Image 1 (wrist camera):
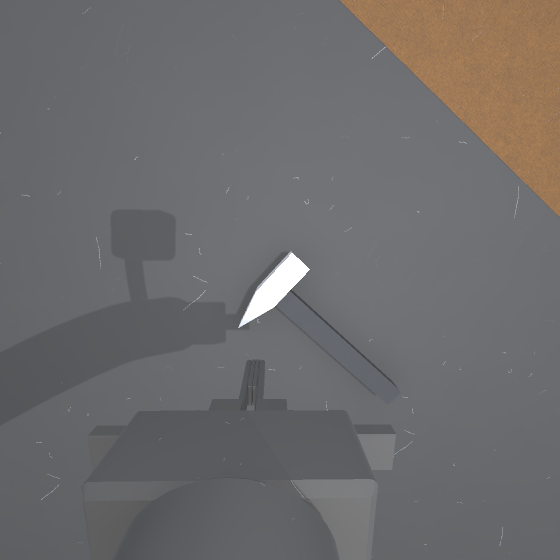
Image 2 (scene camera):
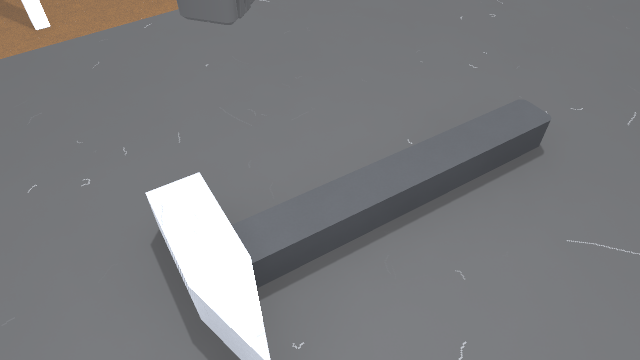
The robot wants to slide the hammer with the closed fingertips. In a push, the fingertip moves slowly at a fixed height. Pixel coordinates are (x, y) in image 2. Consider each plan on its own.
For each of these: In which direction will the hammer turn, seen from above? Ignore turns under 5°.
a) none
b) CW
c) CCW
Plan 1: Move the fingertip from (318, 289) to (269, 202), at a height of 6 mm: c
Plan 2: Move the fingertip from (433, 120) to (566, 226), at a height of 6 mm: b
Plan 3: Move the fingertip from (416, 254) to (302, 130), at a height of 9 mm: c
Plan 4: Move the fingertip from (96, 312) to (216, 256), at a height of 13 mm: a
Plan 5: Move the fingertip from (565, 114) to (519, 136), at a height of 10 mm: a
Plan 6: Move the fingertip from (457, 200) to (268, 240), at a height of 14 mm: c
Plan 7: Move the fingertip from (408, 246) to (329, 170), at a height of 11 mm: c
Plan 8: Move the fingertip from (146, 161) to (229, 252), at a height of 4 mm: a
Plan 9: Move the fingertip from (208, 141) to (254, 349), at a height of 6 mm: b
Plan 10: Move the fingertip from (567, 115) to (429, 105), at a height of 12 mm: c
